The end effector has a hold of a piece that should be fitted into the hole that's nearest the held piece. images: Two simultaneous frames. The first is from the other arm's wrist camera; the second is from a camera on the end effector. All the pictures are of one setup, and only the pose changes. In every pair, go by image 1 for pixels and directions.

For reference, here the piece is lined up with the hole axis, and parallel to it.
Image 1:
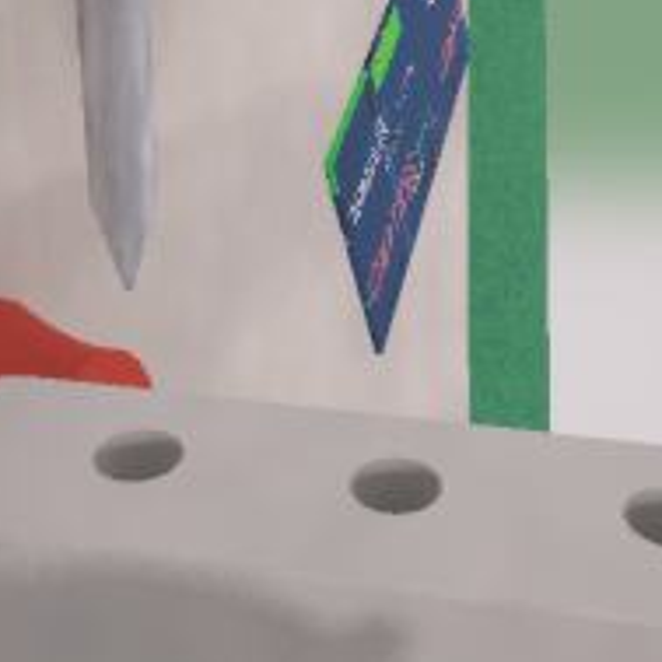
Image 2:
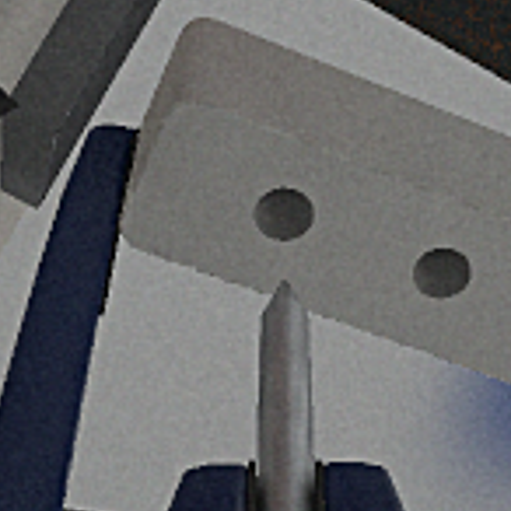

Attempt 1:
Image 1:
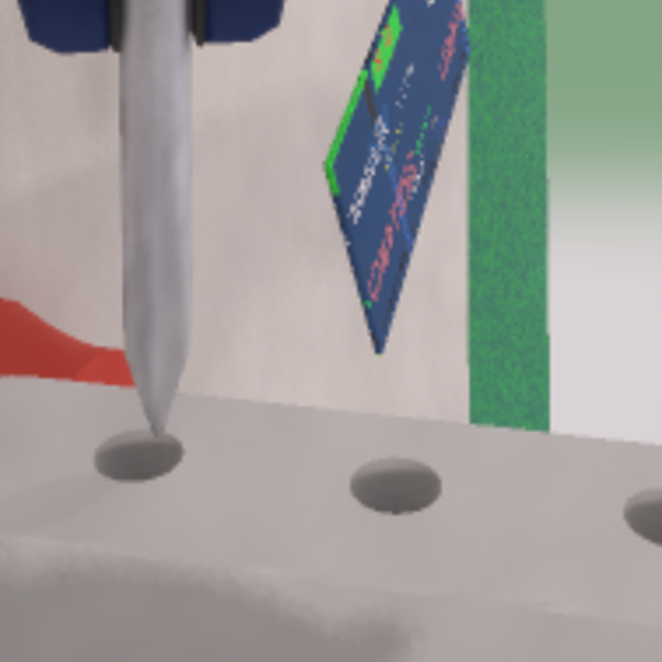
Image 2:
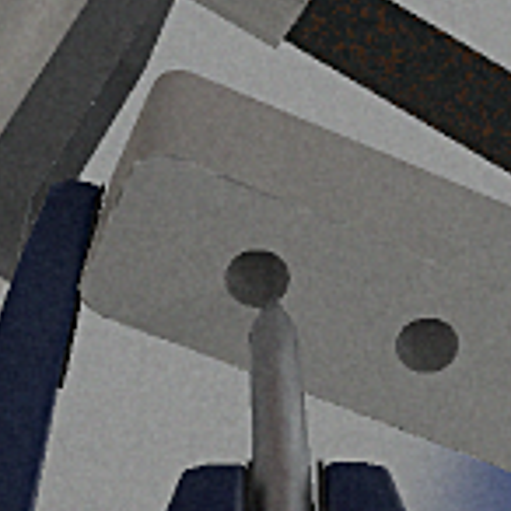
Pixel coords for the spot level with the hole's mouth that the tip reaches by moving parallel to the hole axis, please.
(159, 460)

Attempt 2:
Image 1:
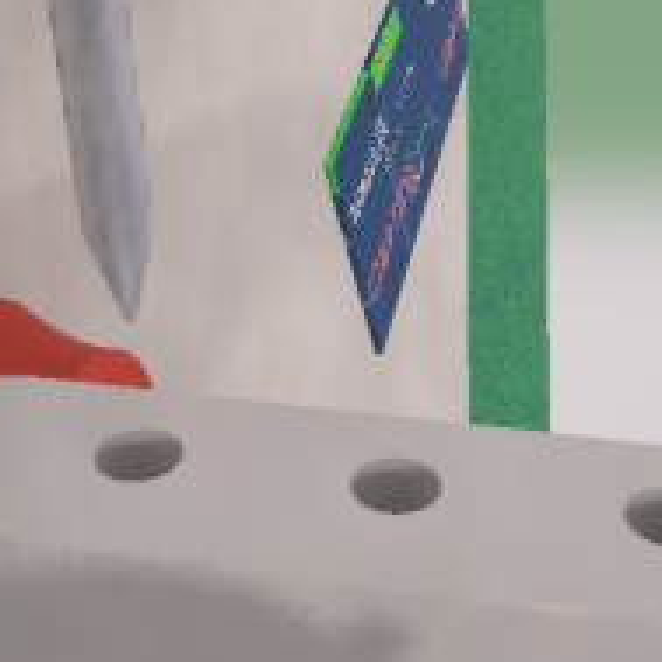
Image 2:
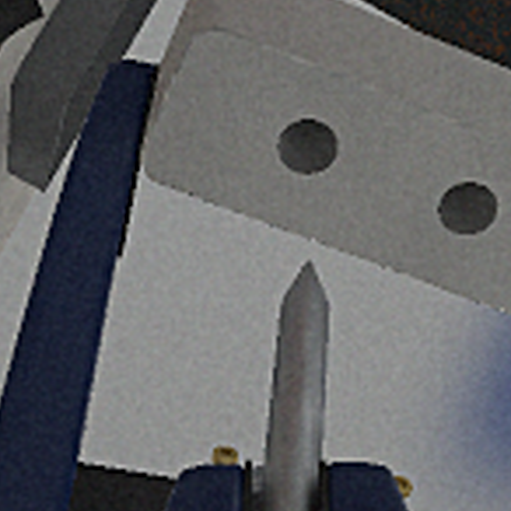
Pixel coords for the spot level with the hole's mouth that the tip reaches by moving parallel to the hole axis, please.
(141, 503)
